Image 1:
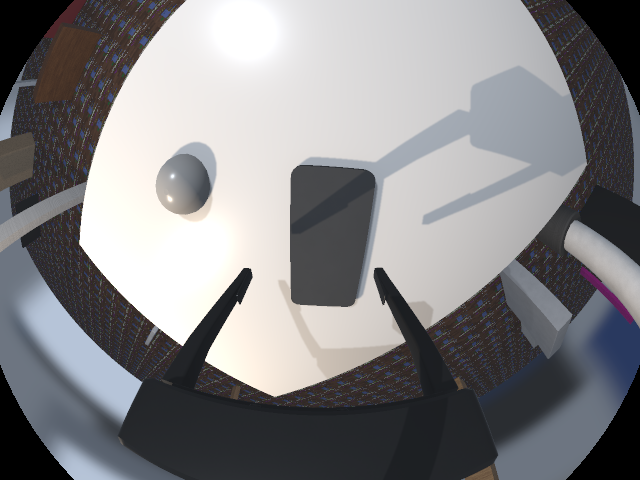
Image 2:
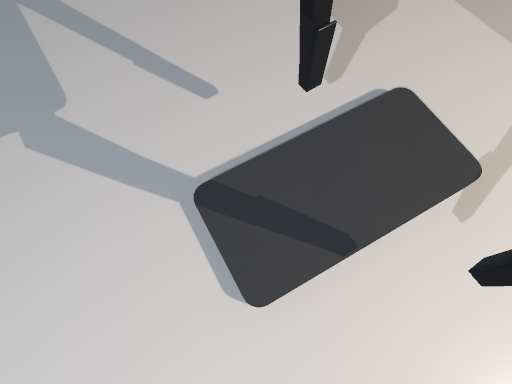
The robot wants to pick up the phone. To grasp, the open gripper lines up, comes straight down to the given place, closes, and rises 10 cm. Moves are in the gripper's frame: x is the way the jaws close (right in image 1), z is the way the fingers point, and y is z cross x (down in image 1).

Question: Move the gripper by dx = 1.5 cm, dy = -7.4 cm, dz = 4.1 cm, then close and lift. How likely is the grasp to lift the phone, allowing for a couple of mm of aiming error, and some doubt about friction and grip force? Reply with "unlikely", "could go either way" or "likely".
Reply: could go either way

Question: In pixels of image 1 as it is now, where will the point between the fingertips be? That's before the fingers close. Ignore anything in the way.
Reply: (328, 177)
